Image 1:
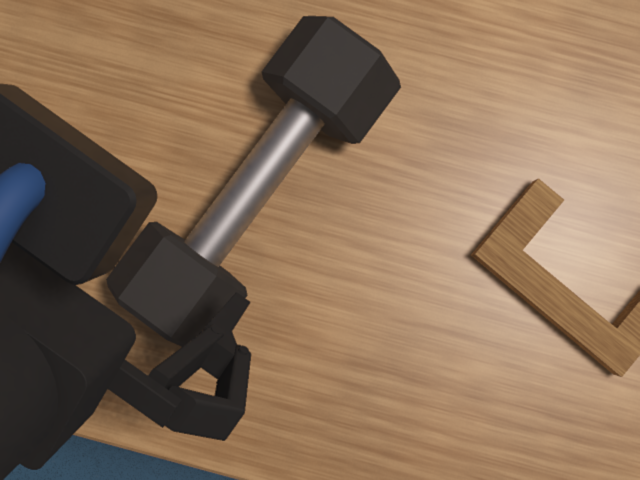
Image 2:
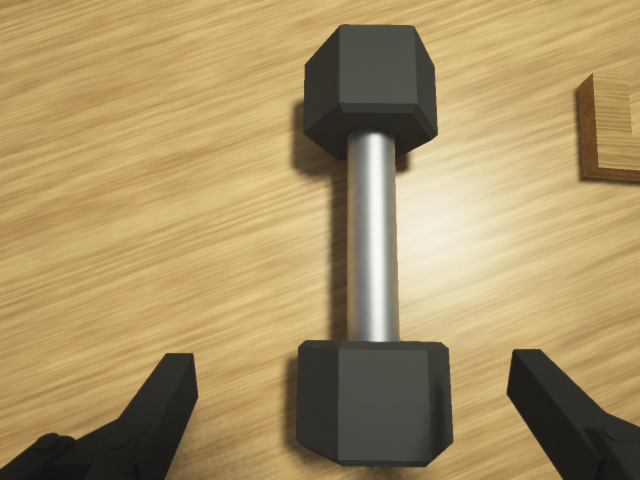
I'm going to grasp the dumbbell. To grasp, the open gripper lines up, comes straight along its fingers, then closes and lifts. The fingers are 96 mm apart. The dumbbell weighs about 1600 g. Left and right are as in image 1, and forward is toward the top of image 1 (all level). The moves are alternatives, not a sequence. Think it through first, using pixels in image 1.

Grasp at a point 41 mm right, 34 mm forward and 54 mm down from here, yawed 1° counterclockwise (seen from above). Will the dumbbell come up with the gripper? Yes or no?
Open fingertips: (170, 140) and (314, 238)
Their height above the table: 41 mm
Way in: clear.
The fingers overlap it by 5 mm from their tips.
They meet a corner or a slope.
That's too steep for friction to hold.
Answer: No

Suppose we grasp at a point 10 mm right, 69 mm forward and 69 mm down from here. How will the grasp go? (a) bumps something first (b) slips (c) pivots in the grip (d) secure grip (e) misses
Open fingertips: (123, 83) and (260, 179)
Their height above the table: 26 mm
Way in: a finger hits the dumbbell at (240, 203).
Answer: a
